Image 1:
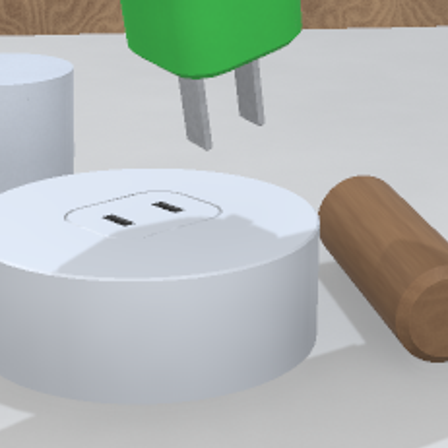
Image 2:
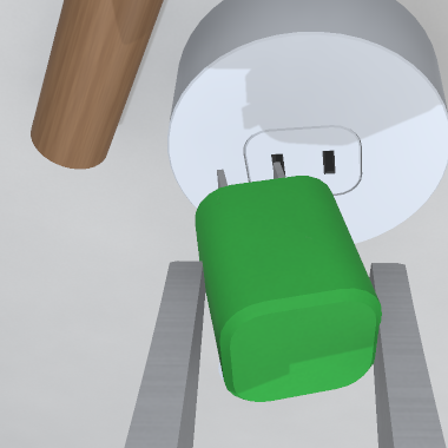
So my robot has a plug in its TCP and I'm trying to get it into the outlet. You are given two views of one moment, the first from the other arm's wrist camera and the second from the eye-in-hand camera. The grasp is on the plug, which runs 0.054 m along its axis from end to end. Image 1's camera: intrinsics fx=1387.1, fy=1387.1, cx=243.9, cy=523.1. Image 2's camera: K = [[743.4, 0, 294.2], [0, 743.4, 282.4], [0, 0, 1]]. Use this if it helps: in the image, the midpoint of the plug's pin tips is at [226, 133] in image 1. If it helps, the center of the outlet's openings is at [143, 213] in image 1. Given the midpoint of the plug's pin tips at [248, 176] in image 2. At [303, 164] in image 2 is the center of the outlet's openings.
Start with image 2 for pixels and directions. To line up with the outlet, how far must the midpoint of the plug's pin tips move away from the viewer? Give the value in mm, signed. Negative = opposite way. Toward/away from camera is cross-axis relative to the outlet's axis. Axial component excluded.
10.6
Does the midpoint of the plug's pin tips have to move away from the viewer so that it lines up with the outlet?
yes
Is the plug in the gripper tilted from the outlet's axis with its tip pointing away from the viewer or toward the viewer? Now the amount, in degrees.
7.3 deg away
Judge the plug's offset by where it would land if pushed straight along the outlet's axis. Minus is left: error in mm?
-13.0 mm
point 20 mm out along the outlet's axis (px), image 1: [139, 112]
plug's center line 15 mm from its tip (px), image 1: [217, 59]
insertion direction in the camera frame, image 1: [0.00, 0.86, 0.50]
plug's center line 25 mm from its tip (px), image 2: [271, 248]
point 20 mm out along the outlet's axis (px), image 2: [304, 222]
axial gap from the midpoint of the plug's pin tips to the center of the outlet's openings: 16.3 mm
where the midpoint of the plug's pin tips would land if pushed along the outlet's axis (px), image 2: [251, 129]
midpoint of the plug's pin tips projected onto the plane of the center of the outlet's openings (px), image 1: [226, 215]
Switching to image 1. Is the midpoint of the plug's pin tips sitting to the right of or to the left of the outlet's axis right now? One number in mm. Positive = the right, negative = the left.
16.6
